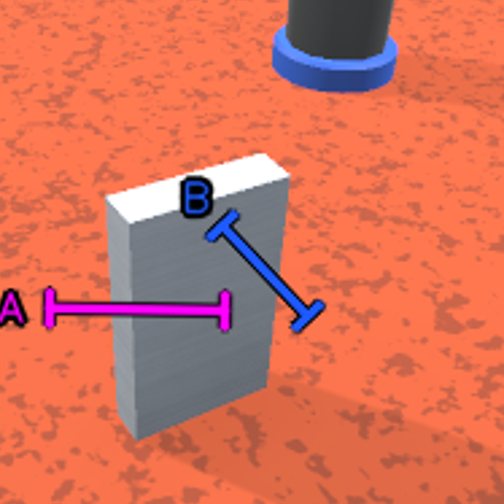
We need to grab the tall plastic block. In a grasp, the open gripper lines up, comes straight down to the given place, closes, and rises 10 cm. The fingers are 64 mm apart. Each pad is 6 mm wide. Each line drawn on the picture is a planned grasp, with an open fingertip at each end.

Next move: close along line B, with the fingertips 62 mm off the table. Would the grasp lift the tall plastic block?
Yes.
